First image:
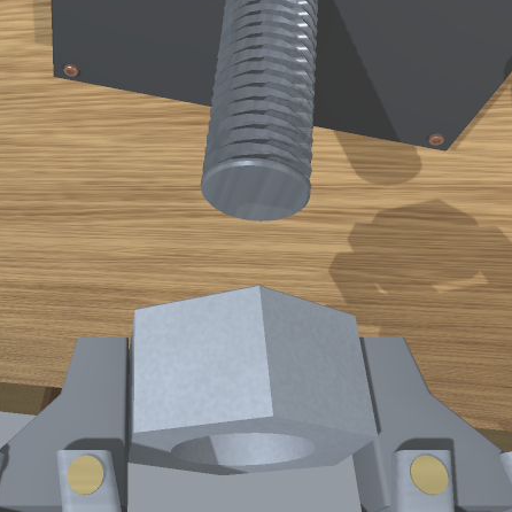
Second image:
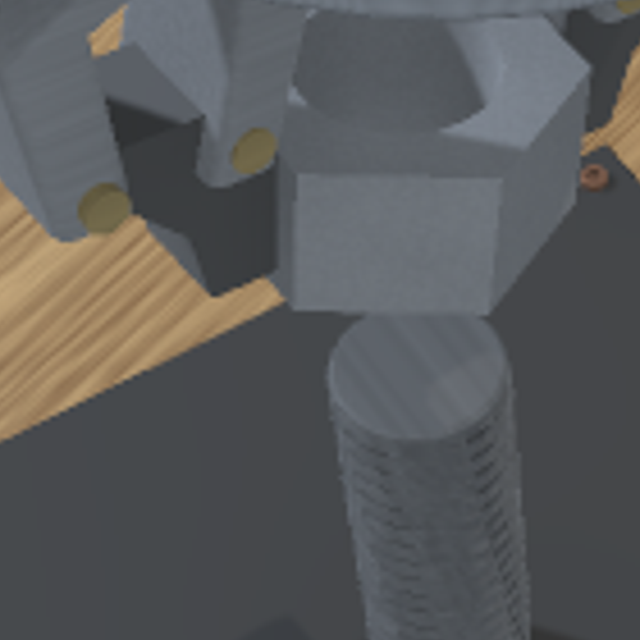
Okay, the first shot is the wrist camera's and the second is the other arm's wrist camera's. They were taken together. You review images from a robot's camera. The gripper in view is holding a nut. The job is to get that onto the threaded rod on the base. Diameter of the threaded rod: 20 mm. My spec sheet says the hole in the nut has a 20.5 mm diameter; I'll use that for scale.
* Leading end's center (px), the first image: (234, 334)
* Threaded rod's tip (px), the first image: (254, 195)
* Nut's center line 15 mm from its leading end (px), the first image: (242, 435)
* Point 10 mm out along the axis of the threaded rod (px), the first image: (250, 244)
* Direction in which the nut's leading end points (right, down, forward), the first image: [0.00, -0.82, 0.57]
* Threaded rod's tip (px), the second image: (418, 365)
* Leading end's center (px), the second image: (387, 201)
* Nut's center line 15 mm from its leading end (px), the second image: (394, 79)
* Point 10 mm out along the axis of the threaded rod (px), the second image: (410, 303)
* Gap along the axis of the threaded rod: 26.0 mm
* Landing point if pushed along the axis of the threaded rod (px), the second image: (408, 370)
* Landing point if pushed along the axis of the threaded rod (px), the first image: (247, 193)

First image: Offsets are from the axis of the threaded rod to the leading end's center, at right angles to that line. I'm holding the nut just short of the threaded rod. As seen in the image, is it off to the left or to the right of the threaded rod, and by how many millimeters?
To the left, 1.2 mm

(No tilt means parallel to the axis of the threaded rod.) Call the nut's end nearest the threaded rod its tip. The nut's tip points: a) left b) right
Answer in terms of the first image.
a

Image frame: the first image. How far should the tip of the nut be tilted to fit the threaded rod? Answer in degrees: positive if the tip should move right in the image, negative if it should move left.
+9°

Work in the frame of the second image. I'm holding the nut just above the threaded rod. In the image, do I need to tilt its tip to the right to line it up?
Yes

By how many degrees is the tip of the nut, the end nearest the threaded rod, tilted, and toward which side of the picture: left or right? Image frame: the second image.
8° to the left
